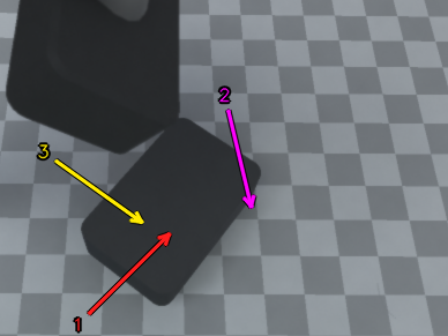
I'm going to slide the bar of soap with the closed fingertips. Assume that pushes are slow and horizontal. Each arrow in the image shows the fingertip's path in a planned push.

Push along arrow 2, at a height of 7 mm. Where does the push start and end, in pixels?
From (228, 111) to (251, 206)

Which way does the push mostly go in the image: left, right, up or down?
down

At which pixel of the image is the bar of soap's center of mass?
(172, 208)

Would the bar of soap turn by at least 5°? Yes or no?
Yes
